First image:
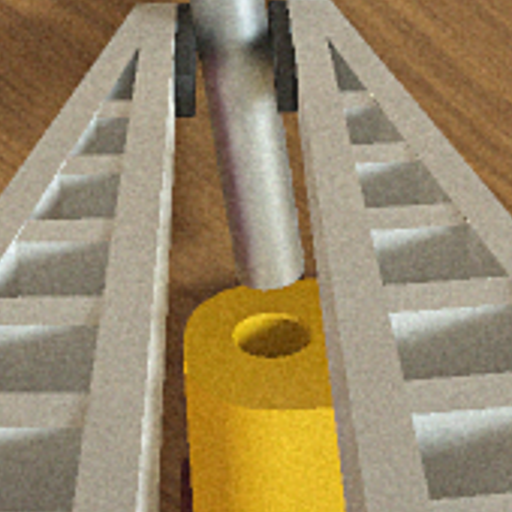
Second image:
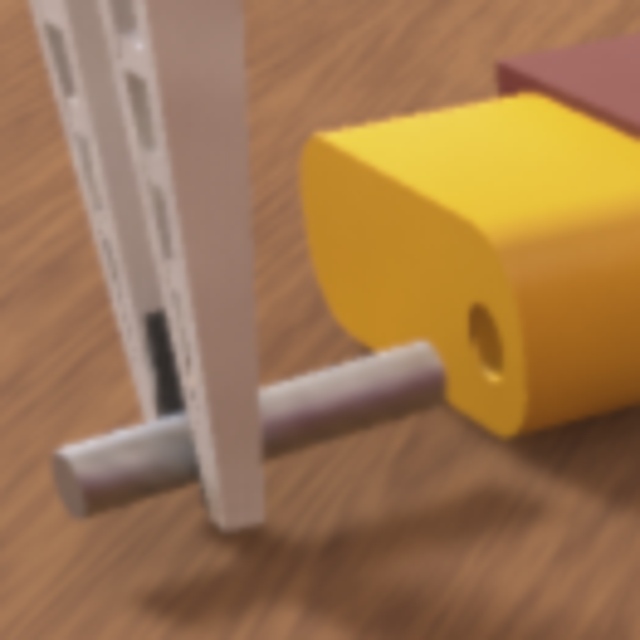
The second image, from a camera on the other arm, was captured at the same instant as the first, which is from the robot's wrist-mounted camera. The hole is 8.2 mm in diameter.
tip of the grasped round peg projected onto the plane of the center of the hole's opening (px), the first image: (272, 323)
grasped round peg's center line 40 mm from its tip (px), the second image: (106, 473)
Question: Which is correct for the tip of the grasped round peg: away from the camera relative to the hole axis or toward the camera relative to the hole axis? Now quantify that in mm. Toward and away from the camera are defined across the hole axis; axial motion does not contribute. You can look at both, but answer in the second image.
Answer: away, 0.9 mm
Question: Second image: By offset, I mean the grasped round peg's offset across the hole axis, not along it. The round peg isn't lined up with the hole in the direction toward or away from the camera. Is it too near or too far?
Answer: Too far
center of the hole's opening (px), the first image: (272, 334)
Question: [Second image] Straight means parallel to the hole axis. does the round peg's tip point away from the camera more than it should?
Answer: yes
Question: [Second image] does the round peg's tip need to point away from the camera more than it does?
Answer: no
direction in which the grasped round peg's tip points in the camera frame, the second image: [0.77, -0.34, 0.53]
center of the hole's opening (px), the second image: (486, 341)
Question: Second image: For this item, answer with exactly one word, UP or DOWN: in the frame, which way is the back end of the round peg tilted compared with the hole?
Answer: DOWN
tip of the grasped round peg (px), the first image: (270, 271)
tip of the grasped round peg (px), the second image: (430, 374)
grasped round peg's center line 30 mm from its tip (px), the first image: (231, 30)
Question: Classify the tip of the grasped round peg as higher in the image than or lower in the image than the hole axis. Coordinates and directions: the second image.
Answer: lower
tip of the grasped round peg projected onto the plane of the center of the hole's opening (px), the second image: (487, 360)
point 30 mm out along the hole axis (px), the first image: (265, 101)
